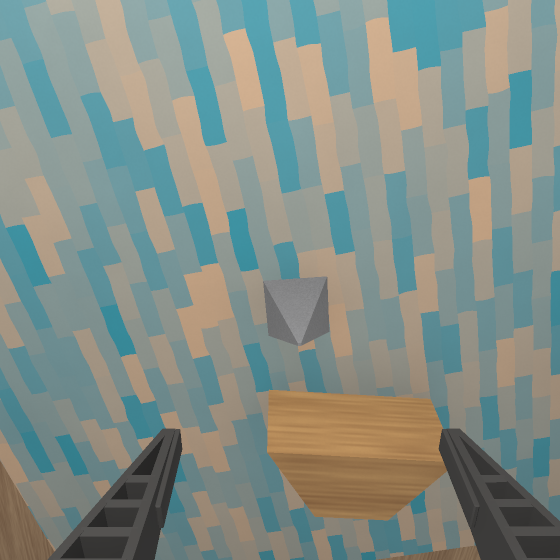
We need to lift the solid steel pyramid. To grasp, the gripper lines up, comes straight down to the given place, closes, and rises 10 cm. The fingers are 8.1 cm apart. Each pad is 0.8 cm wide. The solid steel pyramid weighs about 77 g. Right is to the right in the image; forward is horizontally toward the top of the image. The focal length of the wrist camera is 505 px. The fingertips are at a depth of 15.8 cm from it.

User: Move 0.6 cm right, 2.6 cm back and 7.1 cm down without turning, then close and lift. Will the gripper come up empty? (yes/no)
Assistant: yes

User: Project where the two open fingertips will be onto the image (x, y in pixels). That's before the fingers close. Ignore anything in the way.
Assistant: (225, 374) and (400, 374)

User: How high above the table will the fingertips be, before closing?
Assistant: 1.7 cm

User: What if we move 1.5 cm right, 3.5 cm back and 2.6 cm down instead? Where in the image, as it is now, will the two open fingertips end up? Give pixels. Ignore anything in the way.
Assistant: (240, 459) and (448, 458)

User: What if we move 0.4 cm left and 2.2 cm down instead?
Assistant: (182, 394) and (411, 394)

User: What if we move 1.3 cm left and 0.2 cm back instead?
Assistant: (139, 442) and (396, 442)

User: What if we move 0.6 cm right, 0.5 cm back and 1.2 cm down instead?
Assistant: (205, 427) and (444, 426)

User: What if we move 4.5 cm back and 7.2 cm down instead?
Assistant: (215, 404) and (384, 404)

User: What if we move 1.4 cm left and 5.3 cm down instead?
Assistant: (169, 346) and (367, 346)

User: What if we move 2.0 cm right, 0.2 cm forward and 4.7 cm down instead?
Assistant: (251, 350) and (455, 350)
